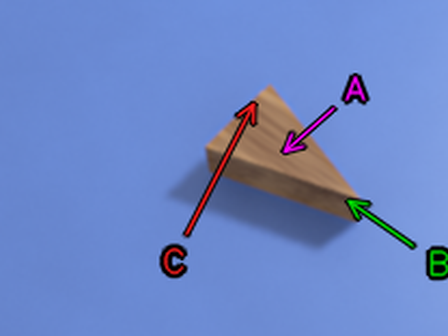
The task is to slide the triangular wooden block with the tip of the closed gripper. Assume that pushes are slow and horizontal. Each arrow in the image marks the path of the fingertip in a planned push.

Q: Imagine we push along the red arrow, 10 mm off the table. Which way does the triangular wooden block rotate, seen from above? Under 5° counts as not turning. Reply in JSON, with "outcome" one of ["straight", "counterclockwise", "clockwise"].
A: {"outcome": "clockwise"}
